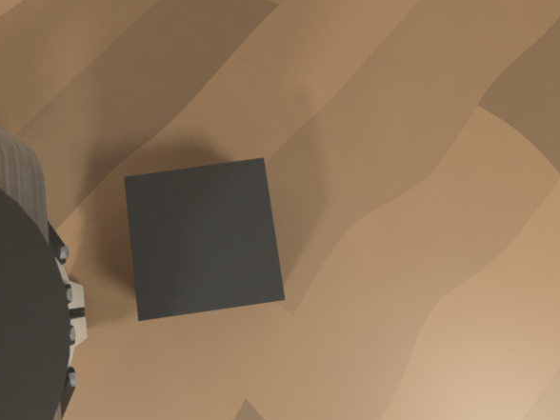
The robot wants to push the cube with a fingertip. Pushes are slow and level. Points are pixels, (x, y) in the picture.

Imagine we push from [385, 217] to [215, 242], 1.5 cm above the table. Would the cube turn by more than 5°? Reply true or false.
false
